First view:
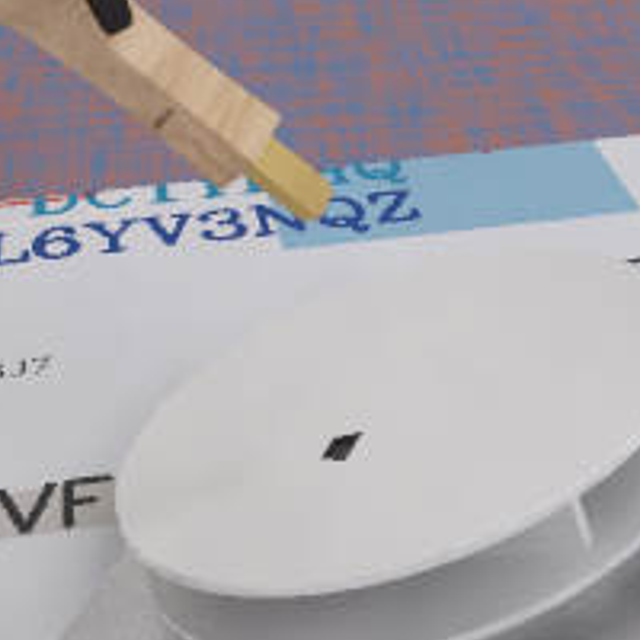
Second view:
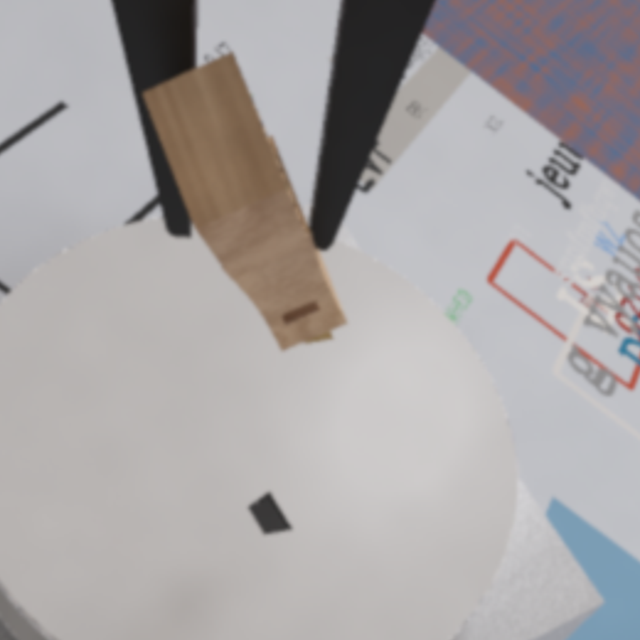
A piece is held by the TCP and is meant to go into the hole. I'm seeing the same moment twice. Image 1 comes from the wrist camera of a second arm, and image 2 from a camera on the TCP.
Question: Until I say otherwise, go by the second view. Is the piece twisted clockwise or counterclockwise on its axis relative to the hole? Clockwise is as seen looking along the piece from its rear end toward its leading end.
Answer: clockwise
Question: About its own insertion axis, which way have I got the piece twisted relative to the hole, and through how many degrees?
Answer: Clockwise, through 8.6 degrees.
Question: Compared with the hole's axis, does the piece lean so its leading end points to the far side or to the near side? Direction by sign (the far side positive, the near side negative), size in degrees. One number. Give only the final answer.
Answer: 28.5
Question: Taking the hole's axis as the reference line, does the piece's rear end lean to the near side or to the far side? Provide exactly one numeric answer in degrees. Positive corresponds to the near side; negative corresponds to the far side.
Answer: 28.5
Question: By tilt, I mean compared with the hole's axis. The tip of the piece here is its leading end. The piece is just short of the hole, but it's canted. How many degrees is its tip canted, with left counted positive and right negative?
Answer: -10.6°
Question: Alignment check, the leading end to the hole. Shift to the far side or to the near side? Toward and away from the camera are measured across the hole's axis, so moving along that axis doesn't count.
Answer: near side
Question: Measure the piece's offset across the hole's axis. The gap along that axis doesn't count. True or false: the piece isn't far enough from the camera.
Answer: False
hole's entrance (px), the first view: (340, 447)
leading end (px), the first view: (321, 209)
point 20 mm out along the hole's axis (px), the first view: (295, 334)
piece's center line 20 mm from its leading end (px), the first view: (213, 123)
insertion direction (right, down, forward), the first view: [0.33, 0.86, 0.39]
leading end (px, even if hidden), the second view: (312, 324)
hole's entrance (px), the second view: (268, 515)
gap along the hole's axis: 34.6 mm
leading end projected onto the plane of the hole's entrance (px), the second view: (270, 454)
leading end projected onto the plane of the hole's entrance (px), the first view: (397, 408)
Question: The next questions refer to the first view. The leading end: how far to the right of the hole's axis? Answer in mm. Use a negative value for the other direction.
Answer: 10.2
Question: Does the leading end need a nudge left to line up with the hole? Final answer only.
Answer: yes
